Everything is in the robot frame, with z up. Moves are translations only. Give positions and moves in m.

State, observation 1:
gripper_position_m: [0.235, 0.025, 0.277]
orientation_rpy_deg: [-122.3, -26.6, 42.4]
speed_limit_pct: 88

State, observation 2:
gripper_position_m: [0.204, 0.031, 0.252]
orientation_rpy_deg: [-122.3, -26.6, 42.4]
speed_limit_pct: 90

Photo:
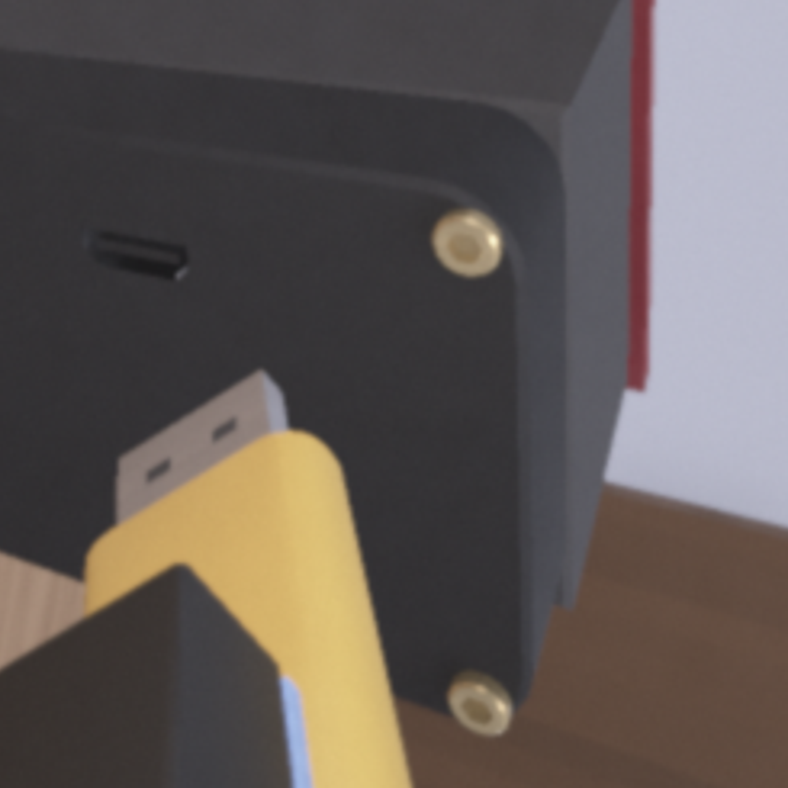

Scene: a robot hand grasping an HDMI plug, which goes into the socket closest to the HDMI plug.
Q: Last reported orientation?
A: [-122.3, -26.6, 42.4]
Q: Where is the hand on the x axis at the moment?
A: 0.204
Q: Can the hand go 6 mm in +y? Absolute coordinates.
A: [0.204, 0.037, 0.252]
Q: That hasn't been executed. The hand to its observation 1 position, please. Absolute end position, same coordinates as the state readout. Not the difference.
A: [0.235, 0.025, 0.277]
